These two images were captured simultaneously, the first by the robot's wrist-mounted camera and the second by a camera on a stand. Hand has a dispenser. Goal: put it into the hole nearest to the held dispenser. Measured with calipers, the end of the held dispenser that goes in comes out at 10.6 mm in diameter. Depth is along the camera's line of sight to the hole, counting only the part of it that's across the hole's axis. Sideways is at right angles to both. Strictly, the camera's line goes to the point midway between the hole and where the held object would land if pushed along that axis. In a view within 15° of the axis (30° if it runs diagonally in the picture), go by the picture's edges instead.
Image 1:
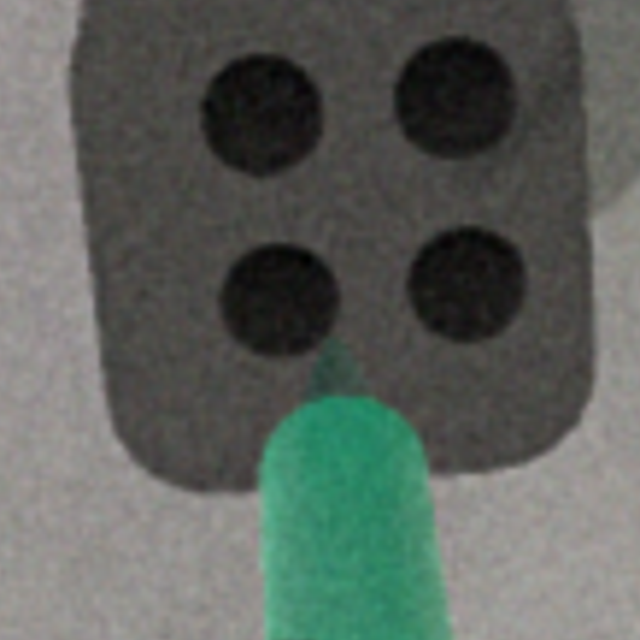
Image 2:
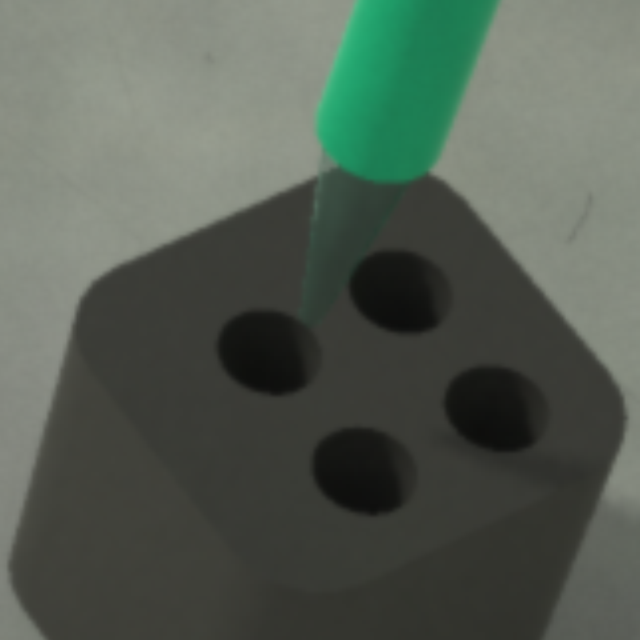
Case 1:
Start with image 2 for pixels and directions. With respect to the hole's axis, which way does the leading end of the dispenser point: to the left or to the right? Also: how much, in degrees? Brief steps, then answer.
Leading end at (310,319)
50 mm back along its center line: (423,13)
If it were straight, that would be at (408,17)
The difference has a component of 13.1 px to the right
At about 10.43 px/mm, that's 13.1 / 10.43 = 1.3 mm
Its back end leans asin(1.3 / 50) = 1° that way, so its leading end points to the left
Answer: 1 degree left
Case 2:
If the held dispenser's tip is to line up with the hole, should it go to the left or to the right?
left
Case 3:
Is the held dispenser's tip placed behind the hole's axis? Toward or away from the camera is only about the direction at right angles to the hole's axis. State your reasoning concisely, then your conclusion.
Image 2: leading end at (310,319), hole at (269,352)
Image 1: leading end at (333,350), hole at (279,301)
Let g be the gap along the axis, d the offset away from image 2's camera, and s the offset to the right in image 2
s ≈ 3.0 mm
In image 2 it looks 4.5 mm out along the axis: 0.61 g + 0.79 d = 4.5
In image 1 it looks 4.3 mm out along the axis: 0.32 g - 0.68 d - 0.66 s = 4.3
Solving: g = 12.0 mm, d = -3.6 mm
Answer: no
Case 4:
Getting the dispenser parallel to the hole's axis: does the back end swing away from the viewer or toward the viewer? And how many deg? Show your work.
If it were straight, the dispenser would be seen about 38° from end-on
It's seen about 39° from end-on
Its back end leans 39 - 38 = 1° away from the viewer, so its leading end points toward the viewer
Answer: 1 degree toward
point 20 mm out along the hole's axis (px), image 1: (281,378)
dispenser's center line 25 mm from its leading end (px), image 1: (341,447)
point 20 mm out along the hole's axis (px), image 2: (305,239)
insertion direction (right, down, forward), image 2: [-0.02, 0.59, 0.81]
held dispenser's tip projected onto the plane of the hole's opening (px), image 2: (288,386)
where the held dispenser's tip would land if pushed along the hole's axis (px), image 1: (330,305)
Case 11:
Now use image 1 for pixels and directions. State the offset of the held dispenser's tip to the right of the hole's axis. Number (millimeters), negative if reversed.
4.6
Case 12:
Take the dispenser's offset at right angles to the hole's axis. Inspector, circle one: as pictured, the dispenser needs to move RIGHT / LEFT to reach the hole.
Left
